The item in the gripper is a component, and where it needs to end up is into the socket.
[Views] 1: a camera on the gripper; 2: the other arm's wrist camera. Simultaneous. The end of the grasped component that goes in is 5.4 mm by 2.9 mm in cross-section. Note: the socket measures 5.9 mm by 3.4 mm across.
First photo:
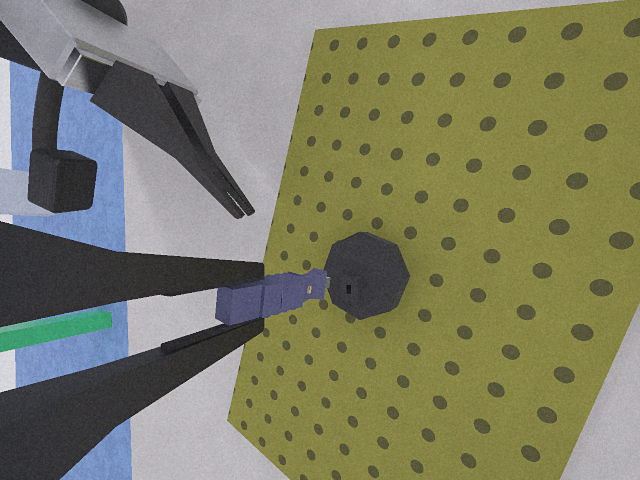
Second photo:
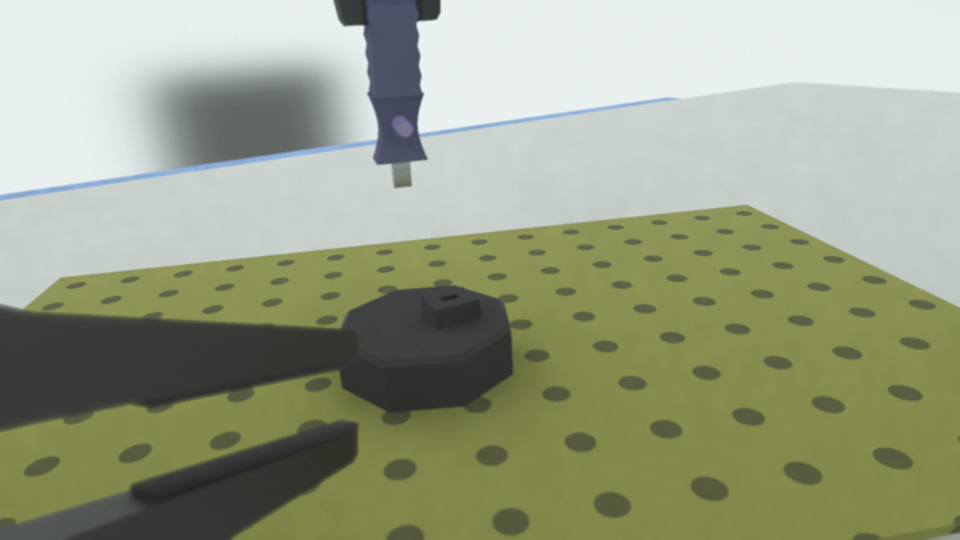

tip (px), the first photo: [327, 281]
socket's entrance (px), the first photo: [348, 289]
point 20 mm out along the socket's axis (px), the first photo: [333, 294]
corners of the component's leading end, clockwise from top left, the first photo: [326, 276], [330, 277], [329, 287], [325, 286]
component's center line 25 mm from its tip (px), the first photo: [297, 288]
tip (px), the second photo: [402, 186]
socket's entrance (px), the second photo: [449, 297]
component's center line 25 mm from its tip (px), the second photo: [395, 102]
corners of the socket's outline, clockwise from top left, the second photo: [439, 297], [456, 293], [460, 297], [443, 301]
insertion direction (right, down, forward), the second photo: [0.06, 0.93, 0.37]
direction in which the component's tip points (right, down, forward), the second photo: [0.02, 0.90, 0.43]
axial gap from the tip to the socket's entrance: 37.2 mm
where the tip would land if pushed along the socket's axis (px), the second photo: [413, 298]
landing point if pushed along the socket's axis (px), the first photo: [357, 274]
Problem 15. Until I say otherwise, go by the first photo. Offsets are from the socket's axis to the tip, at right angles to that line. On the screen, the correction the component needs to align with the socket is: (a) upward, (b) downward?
(b) downward
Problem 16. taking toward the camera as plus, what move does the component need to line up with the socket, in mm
-9.1 mm
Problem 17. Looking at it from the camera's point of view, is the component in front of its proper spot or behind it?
front
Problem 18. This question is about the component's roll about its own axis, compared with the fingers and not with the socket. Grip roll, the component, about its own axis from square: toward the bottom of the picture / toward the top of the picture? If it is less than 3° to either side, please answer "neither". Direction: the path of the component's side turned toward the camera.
down
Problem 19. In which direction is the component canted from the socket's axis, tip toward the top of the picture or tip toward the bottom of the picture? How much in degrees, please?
1° down
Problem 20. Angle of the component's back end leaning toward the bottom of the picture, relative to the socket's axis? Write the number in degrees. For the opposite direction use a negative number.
-1
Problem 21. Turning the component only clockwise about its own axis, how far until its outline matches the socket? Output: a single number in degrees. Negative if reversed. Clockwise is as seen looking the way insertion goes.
-9
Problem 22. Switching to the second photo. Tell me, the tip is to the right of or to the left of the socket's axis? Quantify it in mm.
11.6 mm left
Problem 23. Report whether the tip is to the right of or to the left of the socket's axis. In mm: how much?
11.6 mm left
